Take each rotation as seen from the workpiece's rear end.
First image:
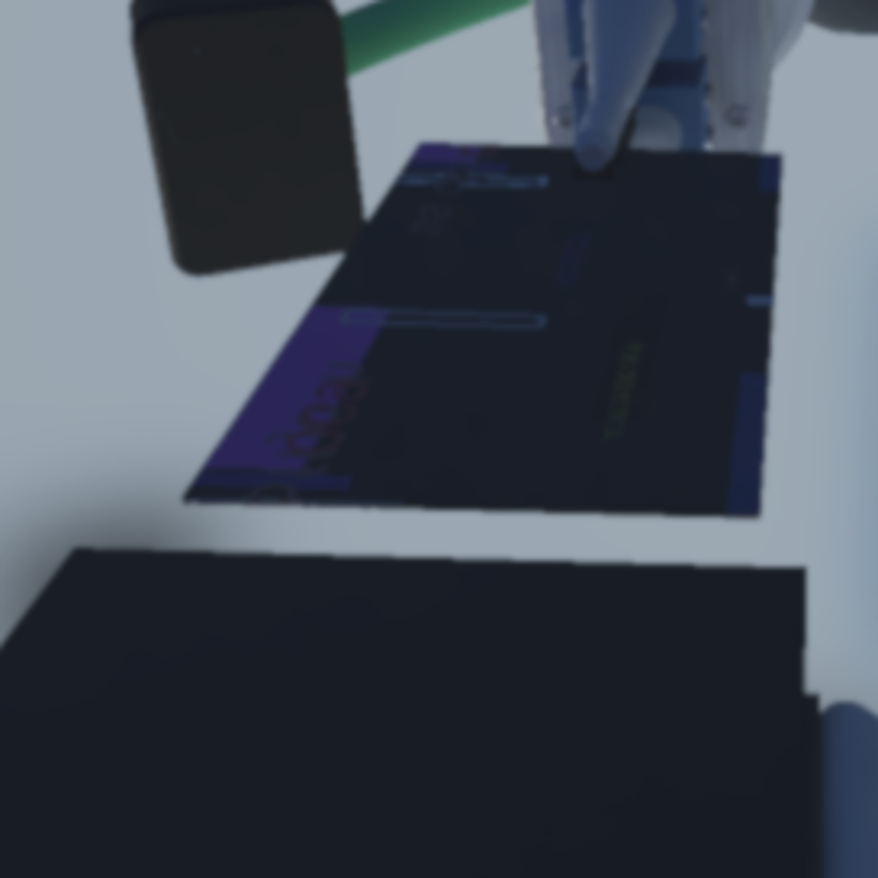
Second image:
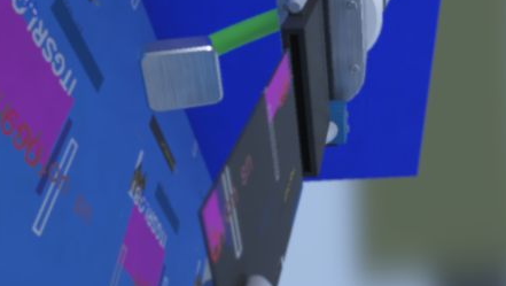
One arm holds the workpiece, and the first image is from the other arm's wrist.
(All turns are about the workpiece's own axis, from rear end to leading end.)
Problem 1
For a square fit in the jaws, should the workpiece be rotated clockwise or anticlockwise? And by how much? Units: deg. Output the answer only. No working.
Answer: 2 deg clockwise

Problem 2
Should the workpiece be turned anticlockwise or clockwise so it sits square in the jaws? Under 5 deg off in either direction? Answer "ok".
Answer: ok
